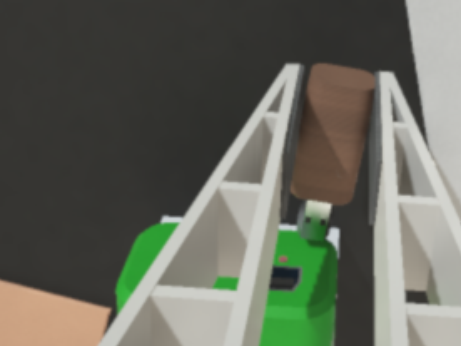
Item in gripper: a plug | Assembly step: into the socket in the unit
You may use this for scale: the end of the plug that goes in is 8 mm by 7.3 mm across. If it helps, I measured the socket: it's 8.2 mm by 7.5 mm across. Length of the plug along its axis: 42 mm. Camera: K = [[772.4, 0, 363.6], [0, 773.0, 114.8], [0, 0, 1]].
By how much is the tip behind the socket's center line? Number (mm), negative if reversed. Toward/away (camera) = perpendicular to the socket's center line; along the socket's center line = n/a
13
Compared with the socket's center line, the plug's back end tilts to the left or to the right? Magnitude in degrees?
right, 6°
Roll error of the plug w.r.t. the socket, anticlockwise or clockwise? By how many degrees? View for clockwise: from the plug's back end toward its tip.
clockwise, 1°
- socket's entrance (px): (280, 278)
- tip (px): (312, 231)
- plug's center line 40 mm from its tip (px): (342, 84)
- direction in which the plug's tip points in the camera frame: [-0.19, 0.87, 0.45]
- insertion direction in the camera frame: [-0.09, 0.88, 0.46]
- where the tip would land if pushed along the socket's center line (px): (311, 243)
